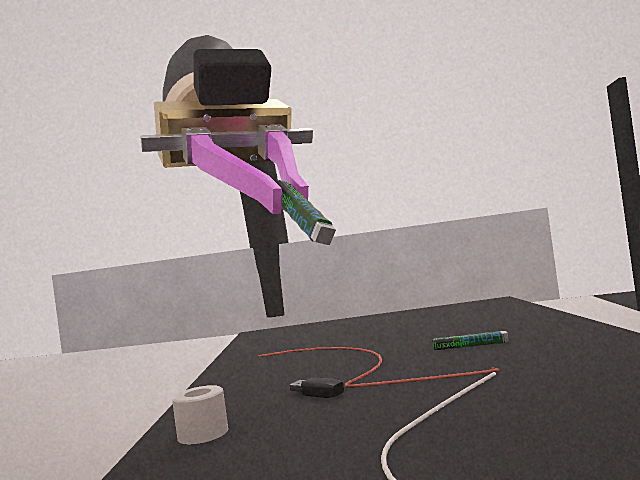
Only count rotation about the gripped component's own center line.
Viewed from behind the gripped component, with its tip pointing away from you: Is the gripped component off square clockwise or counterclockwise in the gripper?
counterclockwise
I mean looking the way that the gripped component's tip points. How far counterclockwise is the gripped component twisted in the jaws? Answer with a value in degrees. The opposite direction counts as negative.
20
